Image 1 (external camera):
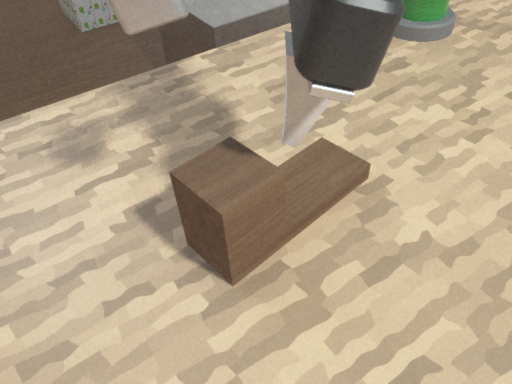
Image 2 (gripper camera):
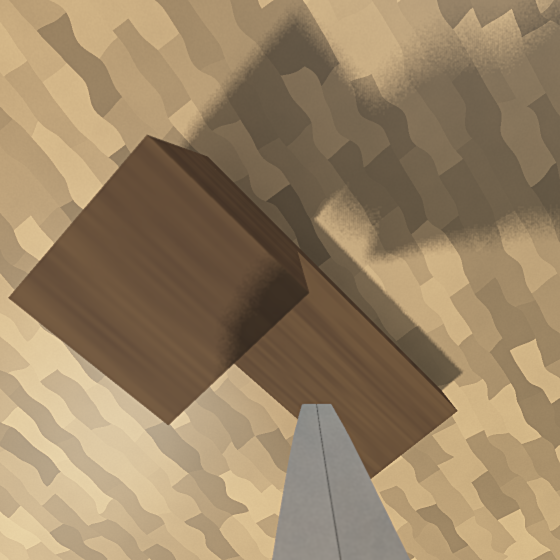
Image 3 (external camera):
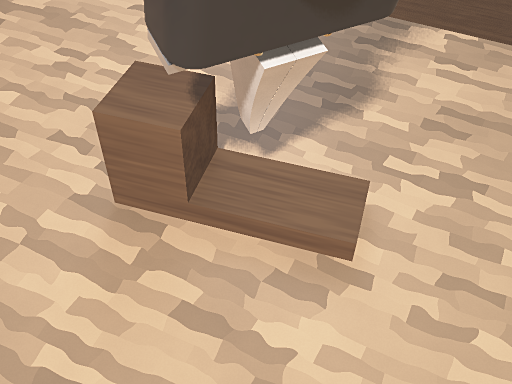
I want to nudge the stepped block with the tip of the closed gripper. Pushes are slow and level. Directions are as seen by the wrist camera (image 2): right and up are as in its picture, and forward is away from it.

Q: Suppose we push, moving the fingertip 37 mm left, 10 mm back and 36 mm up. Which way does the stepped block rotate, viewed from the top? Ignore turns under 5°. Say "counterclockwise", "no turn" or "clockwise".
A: no turn
